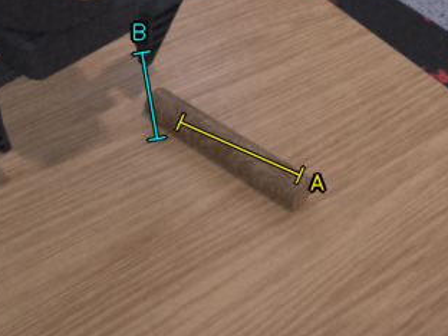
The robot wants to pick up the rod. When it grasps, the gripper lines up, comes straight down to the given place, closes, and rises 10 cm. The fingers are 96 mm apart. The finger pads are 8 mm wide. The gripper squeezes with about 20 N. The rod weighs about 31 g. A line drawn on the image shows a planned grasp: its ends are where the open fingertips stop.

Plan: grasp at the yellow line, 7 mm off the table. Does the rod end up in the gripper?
No
